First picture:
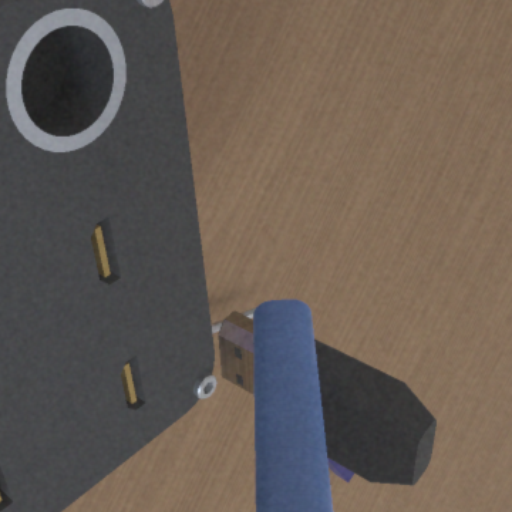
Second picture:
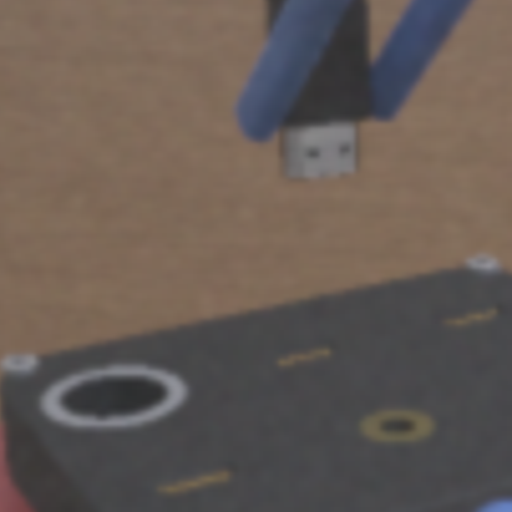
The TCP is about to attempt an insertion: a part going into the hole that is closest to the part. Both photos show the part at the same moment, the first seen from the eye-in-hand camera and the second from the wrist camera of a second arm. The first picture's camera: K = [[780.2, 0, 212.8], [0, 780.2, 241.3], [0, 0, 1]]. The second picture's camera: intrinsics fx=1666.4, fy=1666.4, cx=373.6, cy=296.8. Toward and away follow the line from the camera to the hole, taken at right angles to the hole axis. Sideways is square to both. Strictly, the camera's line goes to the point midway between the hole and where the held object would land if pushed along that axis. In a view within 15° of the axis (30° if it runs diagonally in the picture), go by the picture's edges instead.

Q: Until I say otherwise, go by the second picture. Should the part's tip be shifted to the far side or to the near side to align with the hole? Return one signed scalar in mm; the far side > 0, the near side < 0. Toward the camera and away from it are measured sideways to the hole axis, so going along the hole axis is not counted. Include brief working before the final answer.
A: The second picture: tip at (323, 174), hole at (301, 353)
The first picture: tip at (227, 348), hole at (105, 253)
Let g be the gap along the axis, d the offset away from the second picture's camera, and s the offset to the right in the second picture
s ≈ 5.1 mm
In the second picture it looks 30.4 mm out along the axis: 0.92 g + 0.39 d = 30.4
In the first picture it looks 3.6 mm across the axis (down is positive): -0.44 d + 0.9 s = 3.6
Solving: g = 32.1 mm, d = 2.2 mm
Answer: -2.2
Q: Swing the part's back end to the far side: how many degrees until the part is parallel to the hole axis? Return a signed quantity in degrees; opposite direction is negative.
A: -6
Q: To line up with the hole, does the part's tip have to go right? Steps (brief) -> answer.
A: Tip at (323, 174), hole at (301, 353)
Gap along the axis ≈ 32.0 mm
Pushed straight in, it lands at (330, 347)
Its miss has a component of 29.0 px right
Scale that way ≈ 5.65 px/mm
Offset = 29.0 / 5.65 = 5.1 mm
Answer: No
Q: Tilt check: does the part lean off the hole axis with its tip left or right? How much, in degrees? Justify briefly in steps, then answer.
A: Tip at (323, 174)
10 mm back along its center line: (321, 116)
If it were straight, that would be at (321, 117)
The difference has a component of 0.2 px right
At about 5.92 px/mm, that's 0.2 / 5.92 = 0.0 mm
Its back end leans asin(0.0 / 10) = 0° that way
Answer: 0°
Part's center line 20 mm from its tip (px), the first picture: (327, 401)
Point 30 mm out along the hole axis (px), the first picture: (216, 317)
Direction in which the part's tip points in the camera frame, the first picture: [-0.77, -0.34, 0.54]
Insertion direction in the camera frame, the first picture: [-0.70, -0.34, 0.62]
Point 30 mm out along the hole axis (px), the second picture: (294, 190)
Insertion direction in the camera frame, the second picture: [0.03, 0.93, 0.36]
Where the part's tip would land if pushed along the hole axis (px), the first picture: (109, 277)
